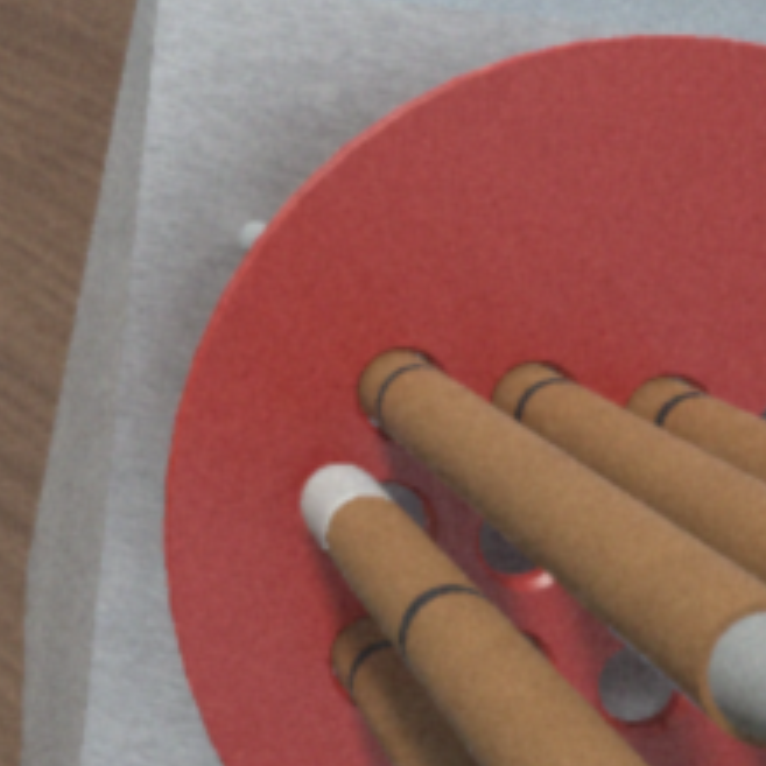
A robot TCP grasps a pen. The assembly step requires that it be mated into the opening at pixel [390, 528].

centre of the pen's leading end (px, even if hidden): (338, 501)
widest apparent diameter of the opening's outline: 85 px
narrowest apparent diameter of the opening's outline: 84 px
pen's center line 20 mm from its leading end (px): (398, 572)
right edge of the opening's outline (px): (432, 528)
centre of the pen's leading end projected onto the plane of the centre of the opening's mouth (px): (333, 495)
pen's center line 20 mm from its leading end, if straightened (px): (397, 572)
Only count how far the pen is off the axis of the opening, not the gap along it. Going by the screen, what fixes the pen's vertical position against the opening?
Bring it lower
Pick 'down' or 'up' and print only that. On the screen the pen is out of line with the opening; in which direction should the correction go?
down
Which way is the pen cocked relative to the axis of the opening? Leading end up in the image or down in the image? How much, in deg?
0°
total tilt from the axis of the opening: 0°
